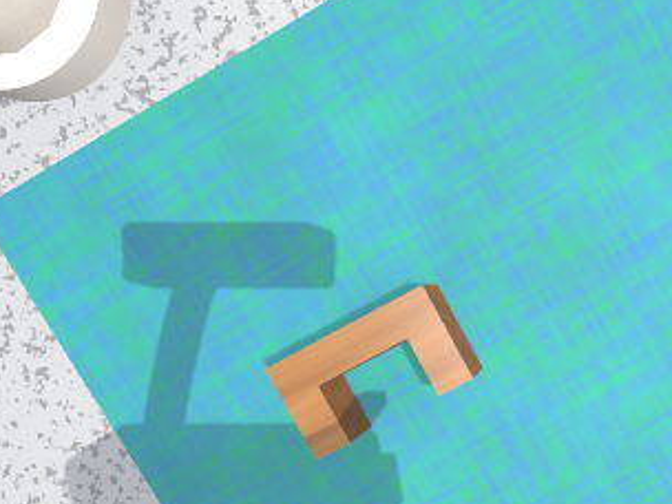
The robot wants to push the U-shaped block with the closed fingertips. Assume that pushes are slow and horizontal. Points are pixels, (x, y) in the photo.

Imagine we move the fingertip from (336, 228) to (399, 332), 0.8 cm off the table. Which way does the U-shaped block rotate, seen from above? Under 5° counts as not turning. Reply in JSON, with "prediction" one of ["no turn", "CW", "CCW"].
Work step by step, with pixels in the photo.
In the photo, it goes mostly down.
The center of mass is at (374, 359). Projected to the push's height, it's at (379, 357).
The push's line passes right of the center of mass.
Pushing down, right of the center of mass, turns it clockwise.
Answer: {"prediction": "CW"}
